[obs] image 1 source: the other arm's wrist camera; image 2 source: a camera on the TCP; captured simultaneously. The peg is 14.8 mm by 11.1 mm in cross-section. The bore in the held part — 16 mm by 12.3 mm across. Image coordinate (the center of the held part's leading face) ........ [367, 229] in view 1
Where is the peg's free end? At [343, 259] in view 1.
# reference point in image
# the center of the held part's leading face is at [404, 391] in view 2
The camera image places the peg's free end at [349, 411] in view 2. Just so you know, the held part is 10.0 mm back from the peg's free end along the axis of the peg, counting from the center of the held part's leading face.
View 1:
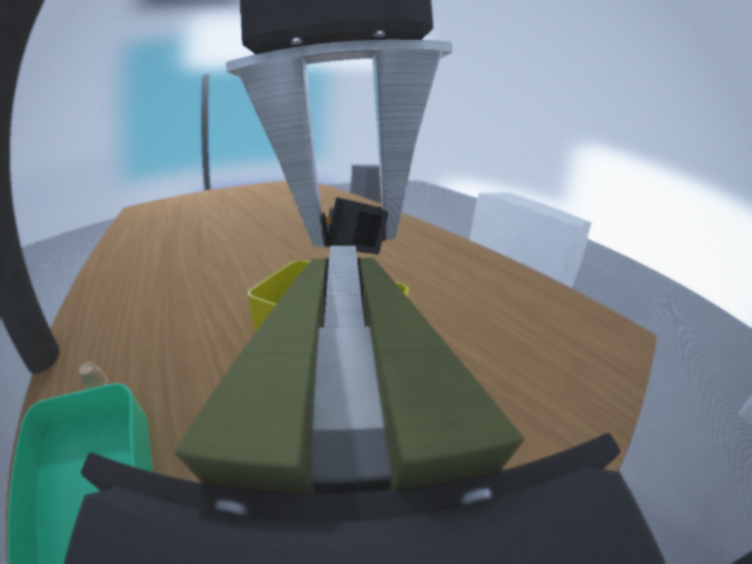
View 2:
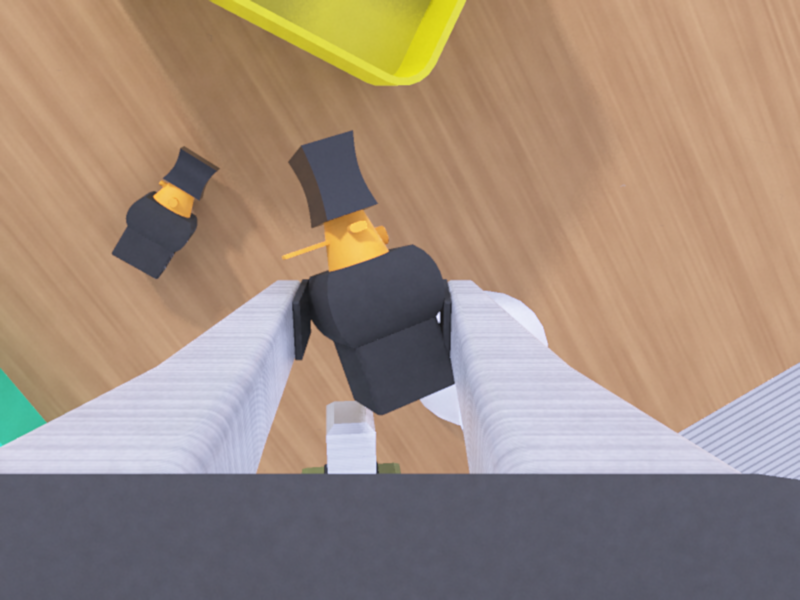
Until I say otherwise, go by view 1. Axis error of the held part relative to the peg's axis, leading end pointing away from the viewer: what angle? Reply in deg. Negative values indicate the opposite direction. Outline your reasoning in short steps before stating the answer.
Leading end at [367, 229]
50 mm back along its center line: [337, 222]
If it were straight, that would be at [361, 204]
The difference has a component of 14.0 px away from the viewer
At about 1.5 px/mm, that's 14.0 / 1.5 = 9.3 mm
Its tail end leans asin(9.3 / 50) = 11° that way, so its leading end points toward the viewer
Final answer: -11
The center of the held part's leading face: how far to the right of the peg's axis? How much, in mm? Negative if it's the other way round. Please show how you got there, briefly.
Leading end at [367, 229], peg at [343, 259]
Gap along the axis ≈ 10.0 mm
Pushed straight on, it lands at [369, 237]
Its miss has a component of 28.4 px to the right
Scale that way ≈ 2.2 px/mm
Offset = 28.4 / 2.2 = 12.9 mm
Final answer: +12.9
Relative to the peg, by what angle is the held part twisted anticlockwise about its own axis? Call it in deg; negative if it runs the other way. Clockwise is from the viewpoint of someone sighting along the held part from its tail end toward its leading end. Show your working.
Across its leading end, its midline runs from [362, 252] to [372, 207]
Matched to the peg, that would run from [368, 252] to [366, 206]
So it's rolled about 15° anticlockwise
Final answer: +15
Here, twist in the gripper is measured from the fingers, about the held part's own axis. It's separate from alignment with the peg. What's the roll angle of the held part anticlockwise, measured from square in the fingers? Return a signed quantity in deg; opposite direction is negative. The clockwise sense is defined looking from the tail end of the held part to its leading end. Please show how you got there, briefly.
Across its leading end, its midline runs from [362, 252] to [372, 207]
Square in the fingers, that would run from [369, 252] to [365, 206]
So it's rolled about 19° anticlockwise
Final answer: +19
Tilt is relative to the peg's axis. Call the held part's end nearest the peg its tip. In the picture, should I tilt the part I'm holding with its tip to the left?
Yes
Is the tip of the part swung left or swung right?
It's swung right.
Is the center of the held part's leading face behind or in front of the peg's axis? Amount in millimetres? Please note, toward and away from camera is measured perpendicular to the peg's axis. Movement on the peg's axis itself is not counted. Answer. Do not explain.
in front, 9.6 mm
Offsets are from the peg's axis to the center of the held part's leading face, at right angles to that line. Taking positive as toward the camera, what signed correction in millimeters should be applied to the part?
-9.6 mm
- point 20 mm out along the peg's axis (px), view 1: [342, 243]
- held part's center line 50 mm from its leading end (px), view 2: [327, 171]
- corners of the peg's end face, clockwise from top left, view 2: [333, 401], [364, 400], [366, 422], [334, 424]
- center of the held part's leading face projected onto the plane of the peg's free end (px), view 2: [404, 432]
